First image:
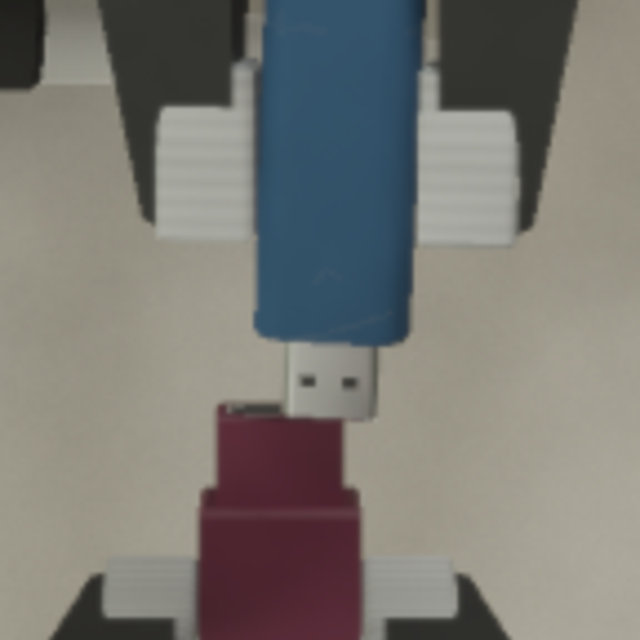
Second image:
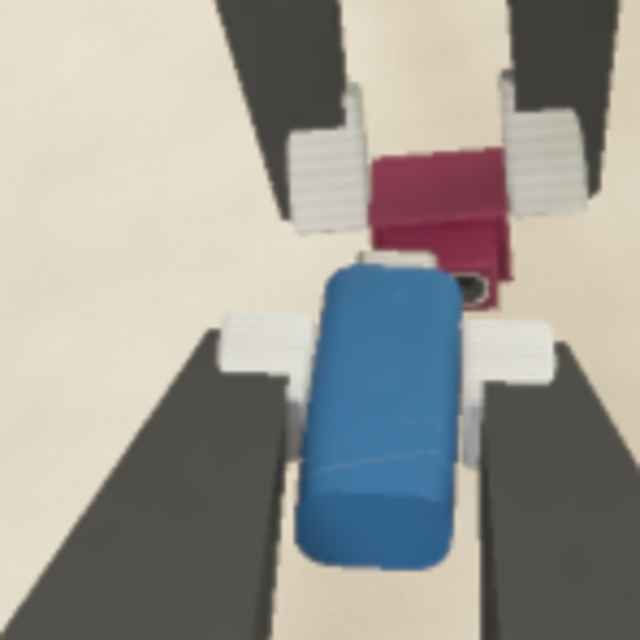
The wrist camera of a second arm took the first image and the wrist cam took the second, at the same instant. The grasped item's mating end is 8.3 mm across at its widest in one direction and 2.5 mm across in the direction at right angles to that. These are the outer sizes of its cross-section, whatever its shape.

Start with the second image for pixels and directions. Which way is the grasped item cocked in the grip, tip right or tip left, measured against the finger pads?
right
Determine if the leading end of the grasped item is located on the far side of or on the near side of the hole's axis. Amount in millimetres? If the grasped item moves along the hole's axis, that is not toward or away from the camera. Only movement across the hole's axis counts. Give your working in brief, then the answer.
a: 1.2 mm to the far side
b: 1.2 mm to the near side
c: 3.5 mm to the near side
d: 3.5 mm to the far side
The second image: tip at [395, 261], hole at [441, 291]
The first image: tip at [328, 417], hole at [280, 409]
Let g be the gap along the axis, d the offset away from the second image's camera, and s the offset to the right in the second image
s ≈ -4.5 mm
In the second image it looks -3.0 mm out along the axis: 0.48 g + 0.87 d + 0.02 s = -3.0
In the first image it looks -0.7 mm out along the axis: 0.97 g + 0.24 d + 0.02 s = -0.7
Solving: g = 0.2 mm, d = -3.5 mm
Answer: c
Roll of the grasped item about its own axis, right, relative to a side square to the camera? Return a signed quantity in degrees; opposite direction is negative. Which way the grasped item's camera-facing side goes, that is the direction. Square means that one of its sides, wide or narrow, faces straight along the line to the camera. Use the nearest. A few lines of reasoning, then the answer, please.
Across its tip, its midline runs from [354, 259] to [437, 263]
Square to the camera, that would run from [354, 257] to [437, 264]
So it's rolled about 2° left
Answer: -2
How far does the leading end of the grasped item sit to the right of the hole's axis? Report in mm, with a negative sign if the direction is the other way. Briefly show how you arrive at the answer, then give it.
Tip at [395, 261], hole at [441, 291]
Gap along the axis ≈ 0.3 mm
Pushed straight in, it lands at [396, 260]
Its miss has a component of 46.0 px left
Scale that way ≈ 10.13 px/mm
Offset = 46.0 / 10.13 = 4.5 mm
Answer: -4.5
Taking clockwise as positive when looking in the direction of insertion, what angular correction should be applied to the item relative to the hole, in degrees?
-7°
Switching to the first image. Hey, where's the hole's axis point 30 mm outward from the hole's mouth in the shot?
[280, 61]
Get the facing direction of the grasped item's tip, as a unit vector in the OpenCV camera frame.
[-0.03, 0.97, 0.24]
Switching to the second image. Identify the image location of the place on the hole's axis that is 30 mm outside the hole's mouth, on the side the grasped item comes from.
[443, 459]
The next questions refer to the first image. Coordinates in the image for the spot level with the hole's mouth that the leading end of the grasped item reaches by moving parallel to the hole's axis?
[328, 420]
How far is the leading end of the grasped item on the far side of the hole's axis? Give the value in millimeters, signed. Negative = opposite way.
-3.9
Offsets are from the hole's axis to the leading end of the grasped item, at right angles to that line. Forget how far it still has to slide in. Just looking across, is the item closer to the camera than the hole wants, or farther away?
closer
